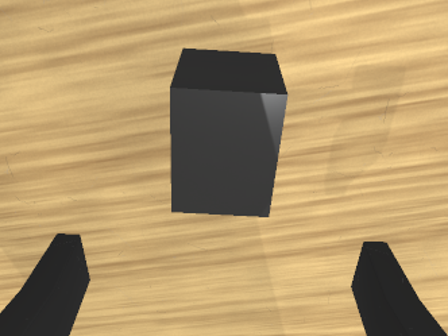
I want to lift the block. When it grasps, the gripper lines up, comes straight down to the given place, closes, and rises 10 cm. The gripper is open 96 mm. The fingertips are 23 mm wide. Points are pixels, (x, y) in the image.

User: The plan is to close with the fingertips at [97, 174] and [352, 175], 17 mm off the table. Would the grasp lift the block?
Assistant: Yes
